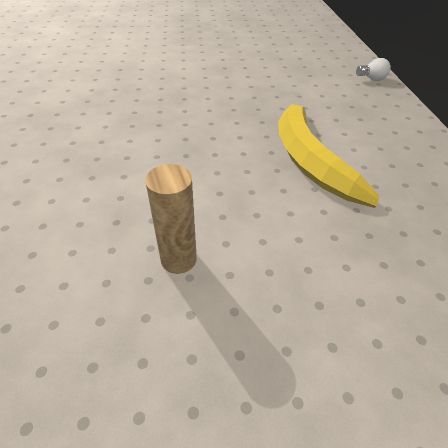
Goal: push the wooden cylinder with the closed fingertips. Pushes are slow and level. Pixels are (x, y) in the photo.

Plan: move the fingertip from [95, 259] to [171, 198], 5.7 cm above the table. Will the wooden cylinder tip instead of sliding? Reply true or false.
true
